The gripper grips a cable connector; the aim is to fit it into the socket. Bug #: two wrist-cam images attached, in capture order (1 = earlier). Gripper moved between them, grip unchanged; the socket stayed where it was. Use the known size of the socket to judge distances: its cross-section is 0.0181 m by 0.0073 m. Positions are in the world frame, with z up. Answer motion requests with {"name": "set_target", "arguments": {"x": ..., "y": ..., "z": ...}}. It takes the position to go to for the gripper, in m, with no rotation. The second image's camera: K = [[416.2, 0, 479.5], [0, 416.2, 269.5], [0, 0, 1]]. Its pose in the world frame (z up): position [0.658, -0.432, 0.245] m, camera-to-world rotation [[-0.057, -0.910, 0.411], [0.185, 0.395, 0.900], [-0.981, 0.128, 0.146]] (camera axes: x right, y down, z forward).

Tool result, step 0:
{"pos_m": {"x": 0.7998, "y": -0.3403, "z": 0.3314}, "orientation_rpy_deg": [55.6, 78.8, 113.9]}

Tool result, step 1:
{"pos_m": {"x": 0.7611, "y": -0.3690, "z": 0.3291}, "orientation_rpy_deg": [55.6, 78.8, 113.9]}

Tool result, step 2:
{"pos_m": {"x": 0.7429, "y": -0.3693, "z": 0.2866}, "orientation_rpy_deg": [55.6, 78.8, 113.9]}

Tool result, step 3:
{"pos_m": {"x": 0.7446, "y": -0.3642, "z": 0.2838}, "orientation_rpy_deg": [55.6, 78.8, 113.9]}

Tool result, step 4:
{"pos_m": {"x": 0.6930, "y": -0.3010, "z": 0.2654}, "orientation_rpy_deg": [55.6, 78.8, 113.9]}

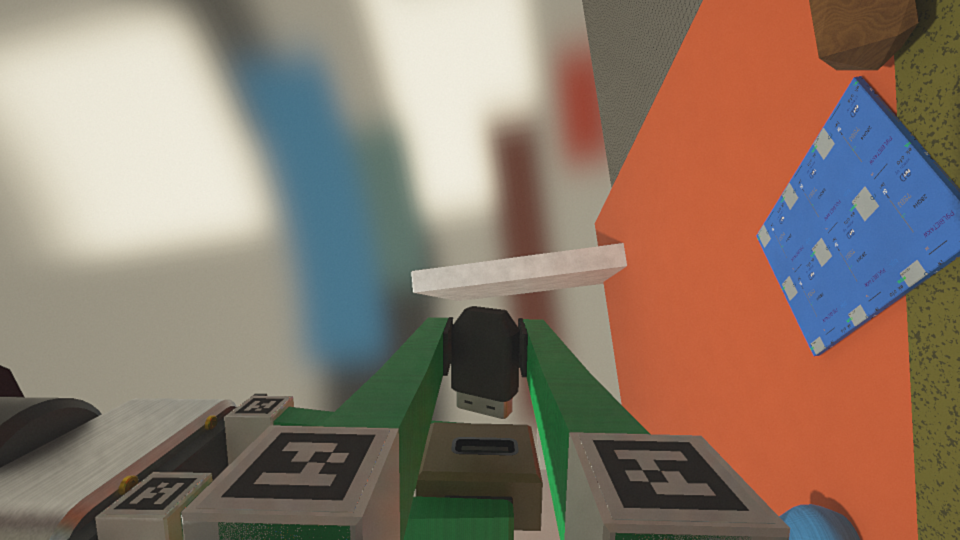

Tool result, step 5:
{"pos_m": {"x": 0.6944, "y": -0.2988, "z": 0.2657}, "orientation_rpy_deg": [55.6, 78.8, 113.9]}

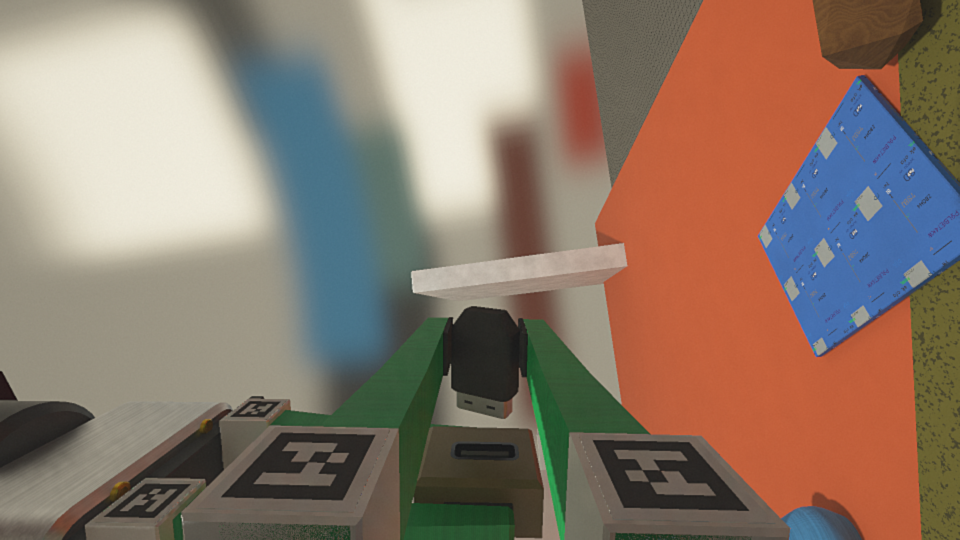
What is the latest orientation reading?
[55.6, 78.8, 113.9]
